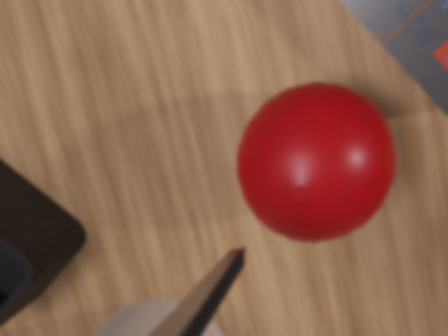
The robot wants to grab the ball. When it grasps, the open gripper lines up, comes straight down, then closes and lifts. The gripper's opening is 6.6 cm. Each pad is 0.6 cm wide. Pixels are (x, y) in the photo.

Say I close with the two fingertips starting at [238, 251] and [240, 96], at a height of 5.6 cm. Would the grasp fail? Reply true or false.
true
